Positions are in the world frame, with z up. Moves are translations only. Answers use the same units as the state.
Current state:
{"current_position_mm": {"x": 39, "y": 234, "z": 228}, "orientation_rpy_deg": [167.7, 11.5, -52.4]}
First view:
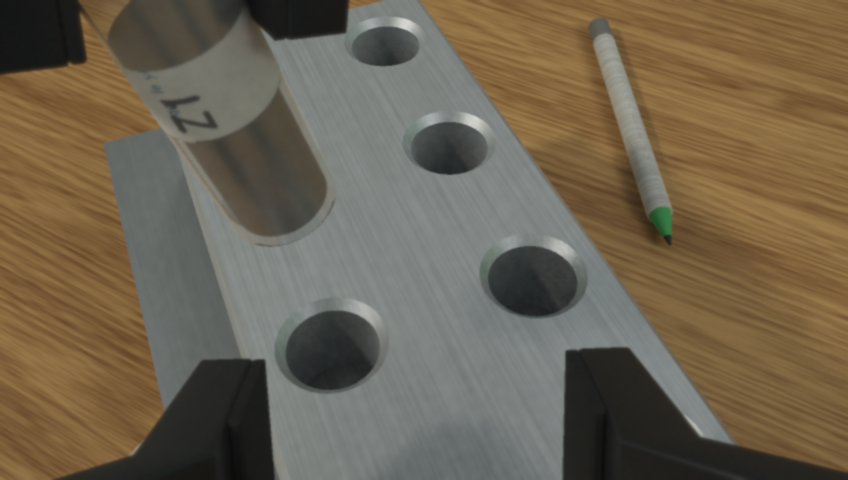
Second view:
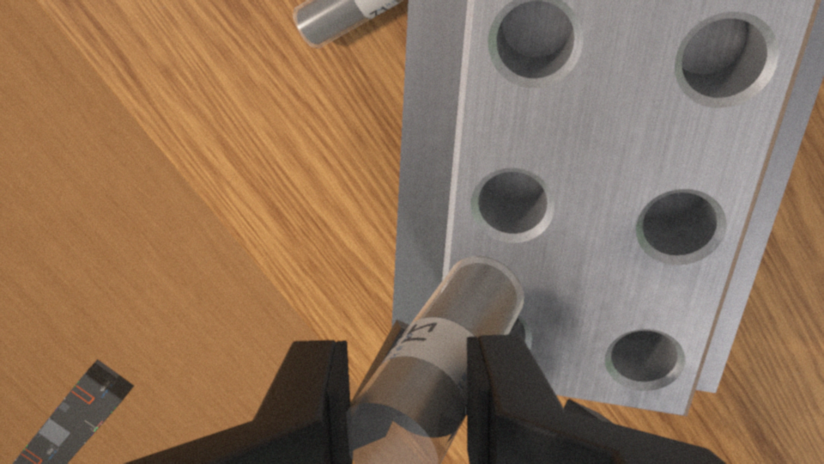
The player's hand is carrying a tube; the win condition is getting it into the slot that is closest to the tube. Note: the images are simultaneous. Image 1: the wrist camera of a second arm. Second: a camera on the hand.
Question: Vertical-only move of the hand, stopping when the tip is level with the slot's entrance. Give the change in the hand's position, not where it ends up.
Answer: {"x": 0, "y": 0, "z": -45}
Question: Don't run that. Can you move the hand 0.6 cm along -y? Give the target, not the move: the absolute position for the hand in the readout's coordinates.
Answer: {"x": 39, "y": 228, "z": 228}
